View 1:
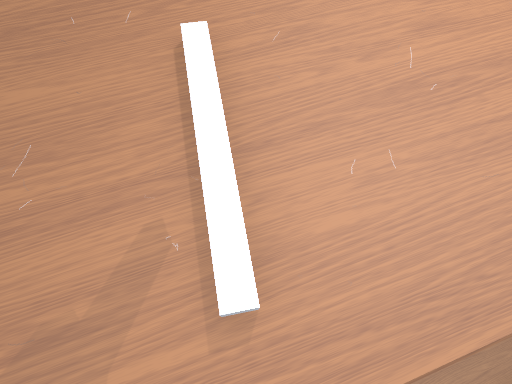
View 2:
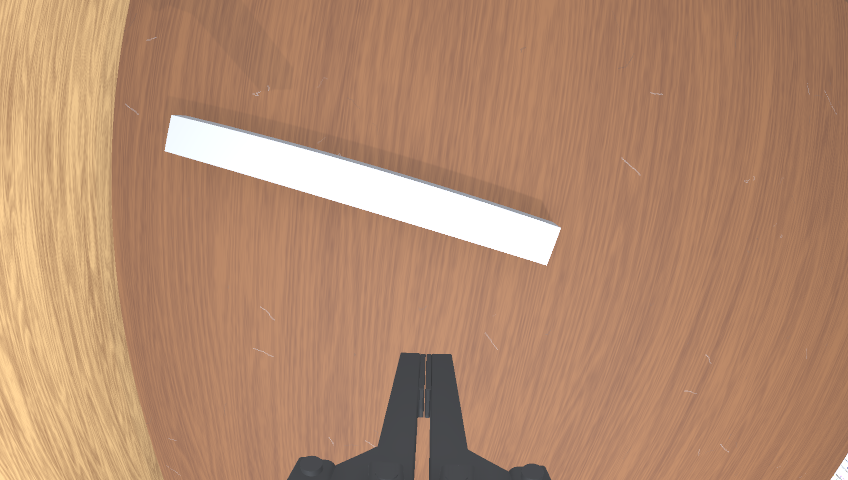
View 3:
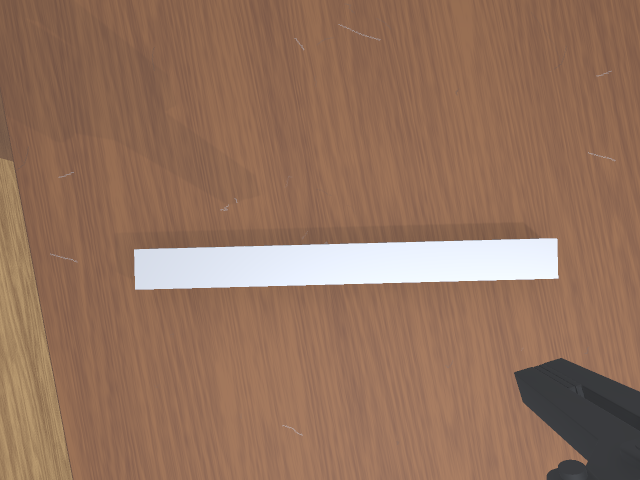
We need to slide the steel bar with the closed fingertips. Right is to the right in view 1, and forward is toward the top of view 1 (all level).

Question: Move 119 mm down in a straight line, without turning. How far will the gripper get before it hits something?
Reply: About 110 mm
